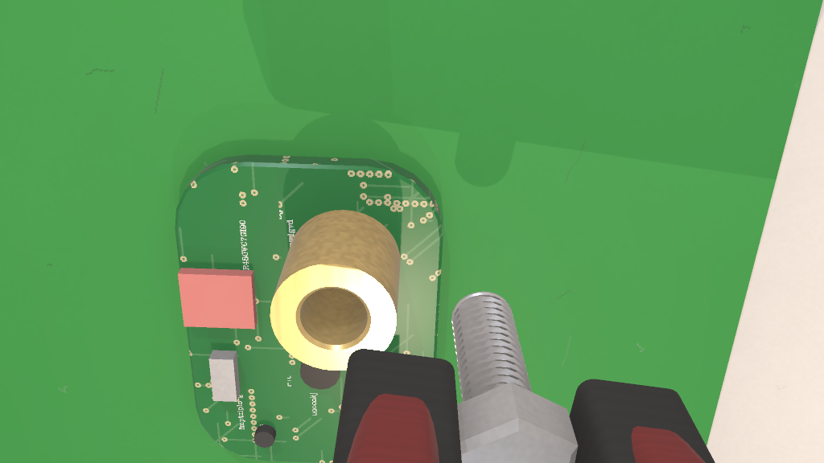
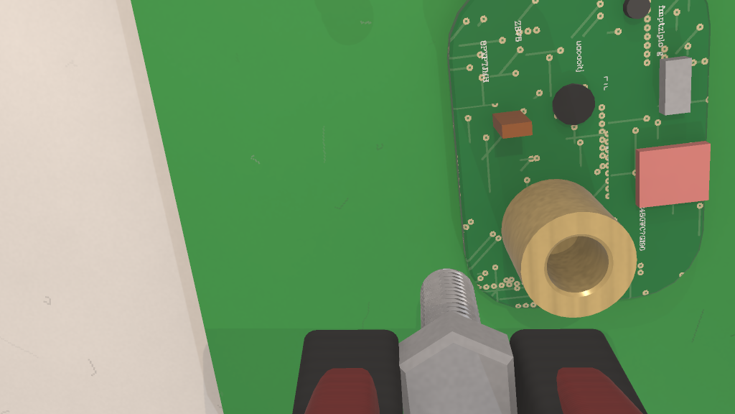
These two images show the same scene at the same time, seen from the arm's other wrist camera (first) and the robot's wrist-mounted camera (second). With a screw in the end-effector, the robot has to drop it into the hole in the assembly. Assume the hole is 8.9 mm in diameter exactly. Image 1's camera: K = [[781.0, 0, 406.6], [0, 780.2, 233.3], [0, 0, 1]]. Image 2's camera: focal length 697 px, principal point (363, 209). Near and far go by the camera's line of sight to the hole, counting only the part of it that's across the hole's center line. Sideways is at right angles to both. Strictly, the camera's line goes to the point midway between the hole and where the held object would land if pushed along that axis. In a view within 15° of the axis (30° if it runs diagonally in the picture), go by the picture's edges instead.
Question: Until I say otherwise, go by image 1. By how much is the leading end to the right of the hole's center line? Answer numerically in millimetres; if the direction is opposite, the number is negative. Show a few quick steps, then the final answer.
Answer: Leading end at (481, 315), hole at (333, 319)
Gap along the axis ≈ 0.4 mm
Pushed straight in, it lands at (481, 313)
Its miss has a component of 147.5 px right
Scale that way ≈ 7.64 px/mm
Offset = 147.5 / 7.64 = 19.3 mm
Answer: 19.3
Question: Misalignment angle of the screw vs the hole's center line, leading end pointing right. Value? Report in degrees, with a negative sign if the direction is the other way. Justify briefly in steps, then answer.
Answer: Leading end at (481, 315)
20 mm back along its center line: (502, 423)
If it were straight, that would be at (493, 416)
The difference has a component of 9.5 px right
At about 9.33 px/mm, that's 9.5 / 9.33 = 1.0 mm
Its back end leans asin(1.0 / 20) = 3° that way, so its leading end points left
Answer: -3
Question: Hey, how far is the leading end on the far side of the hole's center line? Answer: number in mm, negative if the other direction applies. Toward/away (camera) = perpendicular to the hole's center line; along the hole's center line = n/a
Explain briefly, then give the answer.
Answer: Image 1: leading end at (481, 315), hole at (333, 319)
Image 2: leading end at (446, 292), hole at (578, 266)
Let g be the gap along the axis, d the offset away from image 1's camera, and s the offset to the right in image 1
s ≈ 19.3 mm
In image 1 it looks -4.0 mm out along the axis: 0.55 g + 0.82 d - 0.14 s = -4.0
In image 2 it looks -6.8 mm out along the axis: 0.48 g - 0.76 d - 0.43 s = -6.8
Solving: g = 0.3 mm, d = -1.8 mm
Answer: -1.8
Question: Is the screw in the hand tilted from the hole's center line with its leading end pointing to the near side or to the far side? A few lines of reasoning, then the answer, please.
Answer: Leading end at (481, 315)
20 mm back along its center line: (502, 423)
If it were straight, that would be at (493, 416)
The difference has a component of 7.0 px to the far side
At about 7.36 px/mm, that's 7.0 / 7.36 = 1.0 mm
Its back end leans asin(1.0 / 20) = 3° that way, so its leading end points to the near side
Answer: Near side
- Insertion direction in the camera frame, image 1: [0.02, -0.45, 0.89]
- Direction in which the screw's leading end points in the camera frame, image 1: [-0.03, -0.49, 0.87]
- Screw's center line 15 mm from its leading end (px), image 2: (452, 340)
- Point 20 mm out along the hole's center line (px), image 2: (626, 335)
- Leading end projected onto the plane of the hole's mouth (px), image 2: (446, 291)
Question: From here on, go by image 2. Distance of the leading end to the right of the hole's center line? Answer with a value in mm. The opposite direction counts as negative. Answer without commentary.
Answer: -18.9
